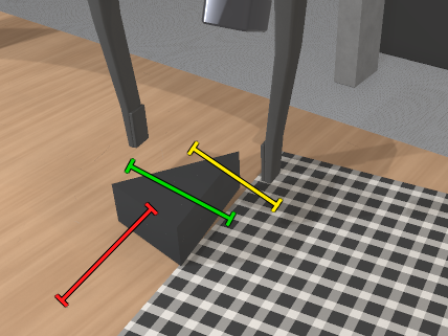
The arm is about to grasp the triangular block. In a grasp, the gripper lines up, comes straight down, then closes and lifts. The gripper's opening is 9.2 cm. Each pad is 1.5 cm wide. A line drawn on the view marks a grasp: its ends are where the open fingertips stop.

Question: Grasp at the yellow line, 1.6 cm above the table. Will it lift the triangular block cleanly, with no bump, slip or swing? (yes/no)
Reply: yes
